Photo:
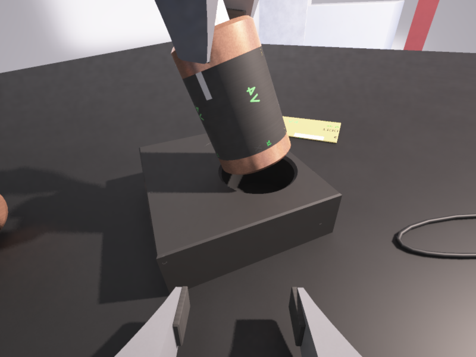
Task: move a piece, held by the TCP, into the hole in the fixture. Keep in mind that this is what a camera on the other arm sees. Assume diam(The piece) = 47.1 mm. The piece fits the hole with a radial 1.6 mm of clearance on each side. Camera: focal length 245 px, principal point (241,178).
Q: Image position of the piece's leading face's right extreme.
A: (288,147)
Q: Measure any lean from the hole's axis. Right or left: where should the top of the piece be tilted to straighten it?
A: right
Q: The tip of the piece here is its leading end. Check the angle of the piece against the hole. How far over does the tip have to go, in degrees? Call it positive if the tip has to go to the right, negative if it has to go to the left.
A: -18.7°
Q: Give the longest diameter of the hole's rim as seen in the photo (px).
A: 73 px
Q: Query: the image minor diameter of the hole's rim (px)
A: 41 px
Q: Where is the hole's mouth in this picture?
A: (257,168)
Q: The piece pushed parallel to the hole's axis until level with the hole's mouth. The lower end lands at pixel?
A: (256,169)
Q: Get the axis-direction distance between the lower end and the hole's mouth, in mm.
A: 10.1 mm
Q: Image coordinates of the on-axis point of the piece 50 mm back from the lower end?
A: (228,81)
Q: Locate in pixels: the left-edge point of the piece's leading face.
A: (226,166)
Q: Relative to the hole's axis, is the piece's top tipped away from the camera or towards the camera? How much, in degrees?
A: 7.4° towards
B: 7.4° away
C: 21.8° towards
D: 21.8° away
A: B
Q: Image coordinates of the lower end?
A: (256,157)
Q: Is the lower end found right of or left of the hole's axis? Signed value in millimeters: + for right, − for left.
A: -0.6
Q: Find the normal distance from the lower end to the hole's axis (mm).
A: 1.2 mm
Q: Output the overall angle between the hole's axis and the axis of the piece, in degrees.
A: 20.0°
